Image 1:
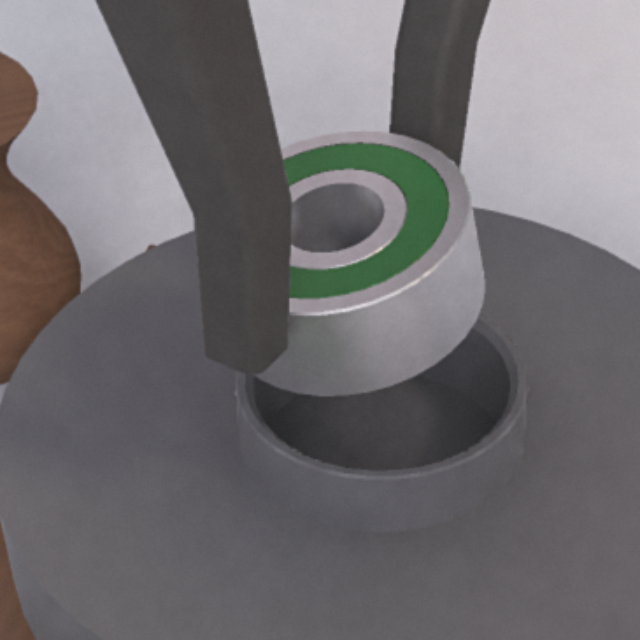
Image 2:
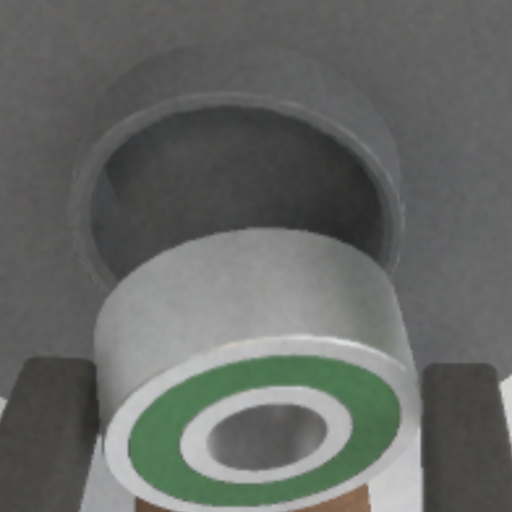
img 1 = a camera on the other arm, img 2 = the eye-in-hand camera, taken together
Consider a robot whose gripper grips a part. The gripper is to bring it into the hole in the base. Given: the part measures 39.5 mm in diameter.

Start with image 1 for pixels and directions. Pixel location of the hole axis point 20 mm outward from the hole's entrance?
(380,272)
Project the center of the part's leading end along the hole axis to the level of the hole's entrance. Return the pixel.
(354,375)
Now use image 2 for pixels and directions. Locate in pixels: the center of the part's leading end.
(249,335)
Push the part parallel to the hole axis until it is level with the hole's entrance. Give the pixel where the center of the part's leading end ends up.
(253,257)
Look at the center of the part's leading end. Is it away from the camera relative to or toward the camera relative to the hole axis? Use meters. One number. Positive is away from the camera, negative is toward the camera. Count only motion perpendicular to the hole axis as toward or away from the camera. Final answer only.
0.0035
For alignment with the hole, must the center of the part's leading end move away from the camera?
No
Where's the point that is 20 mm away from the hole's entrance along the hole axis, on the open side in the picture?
(232,345)
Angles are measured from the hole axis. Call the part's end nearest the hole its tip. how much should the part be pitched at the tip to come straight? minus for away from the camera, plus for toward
-4.8°
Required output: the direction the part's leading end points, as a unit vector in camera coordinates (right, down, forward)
[-0.19, -0.83, 0.53]
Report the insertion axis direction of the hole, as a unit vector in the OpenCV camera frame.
[-0.03, -0.78, 0.62]
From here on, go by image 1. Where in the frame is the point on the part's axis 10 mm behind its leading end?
(340,249)
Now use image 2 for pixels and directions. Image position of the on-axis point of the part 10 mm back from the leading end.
(260,397)
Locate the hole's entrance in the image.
(238,237)
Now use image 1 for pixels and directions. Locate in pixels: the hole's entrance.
(381,376)
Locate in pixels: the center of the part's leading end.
(353,299)
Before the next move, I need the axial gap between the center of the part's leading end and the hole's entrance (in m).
0.0147
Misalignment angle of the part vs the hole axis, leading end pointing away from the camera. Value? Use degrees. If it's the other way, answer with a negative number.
4.7
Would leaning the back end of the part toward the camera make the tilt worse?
Yes
